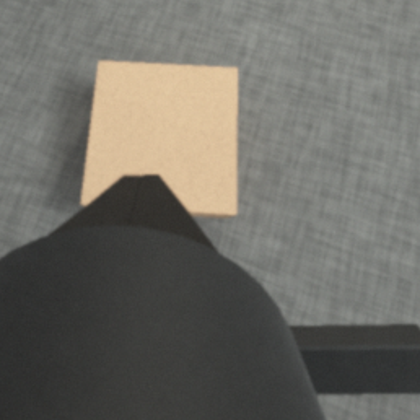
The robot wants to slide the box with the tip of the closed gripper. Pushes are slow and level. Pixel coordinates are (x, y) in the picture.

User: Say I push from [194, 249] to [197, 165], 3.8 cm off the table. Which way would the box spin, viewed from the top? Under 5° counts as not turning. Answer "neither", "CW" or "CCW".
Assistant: CCW
